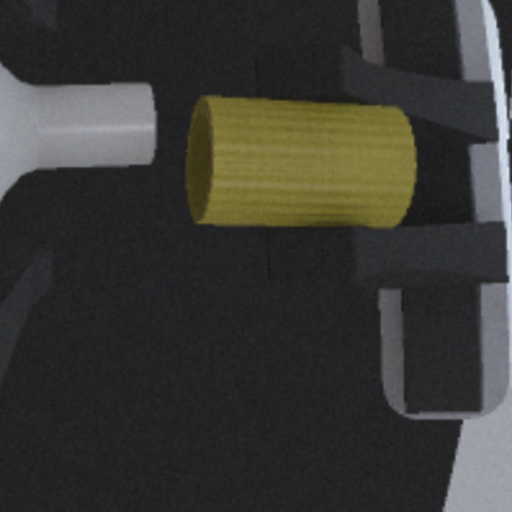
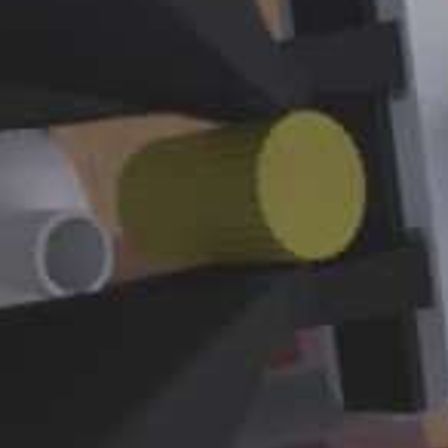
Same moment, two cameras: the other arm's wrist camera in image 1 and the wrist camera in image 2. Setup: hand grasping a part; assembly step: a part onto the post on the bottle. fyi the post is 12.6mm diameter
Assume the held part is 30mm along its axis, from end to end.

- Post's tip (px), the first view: (148, 123)
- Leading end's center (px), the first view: (199, 159)
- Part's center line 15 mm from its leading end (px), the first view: (299, 163)
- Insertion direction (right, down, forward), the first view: [-0.99, 0.03, -0.10]
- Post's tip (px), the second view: (75, 255)
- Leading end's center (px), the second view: (169, 202)
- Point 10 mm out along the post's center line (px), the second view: (115, 258)
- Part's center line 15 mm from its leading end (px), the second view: (236, 194)
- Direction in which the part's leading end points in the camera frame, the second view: [-0.71, 0.08, 0.70]
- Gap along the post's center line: 4.8 mm
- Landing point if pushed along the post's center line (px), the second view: (149, 202)
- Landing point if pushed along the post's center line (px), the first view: (166, 161)

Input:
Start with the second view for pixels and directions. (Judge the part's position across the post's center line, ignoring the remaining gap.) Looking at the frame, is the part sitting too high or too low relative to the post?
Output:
Too high

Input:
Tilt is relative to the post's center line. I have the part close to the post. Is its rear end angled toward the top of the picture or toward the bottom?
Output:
Top

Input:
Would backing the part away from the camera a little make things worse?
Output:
Yes

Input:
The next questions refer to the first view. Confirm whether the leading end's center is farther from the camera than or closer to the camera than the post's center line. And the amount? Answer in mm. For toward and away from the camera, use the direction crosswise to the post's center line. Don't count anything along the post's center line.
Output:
13.4 mm closer

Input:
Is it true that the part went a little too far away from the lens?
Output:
No

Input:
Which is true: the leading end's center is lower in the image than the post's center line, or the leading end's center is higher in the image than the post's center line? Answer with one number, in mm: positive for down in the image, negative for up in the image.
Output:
5.6

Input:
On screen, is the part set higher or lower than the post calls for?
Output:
lower
